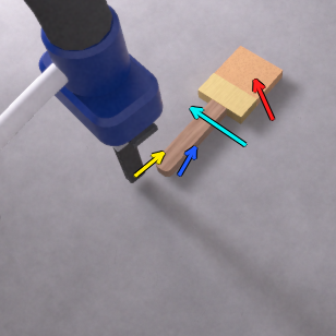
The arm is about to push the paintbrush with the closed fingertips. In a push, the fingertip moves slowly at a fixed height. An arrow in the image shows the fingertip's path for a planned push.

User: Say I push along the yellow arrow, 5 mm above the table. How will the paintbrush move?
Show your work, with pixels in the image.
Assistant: The push goes from [135, 175] to [162, 153].
In the image, it goes mostly right.
The center of mass is at [223, 102].
The push's line passes through the center of mass.
Pushing right, through the center of mass, slides it with almost no turn.
Answer: It slides along with almost no turn.
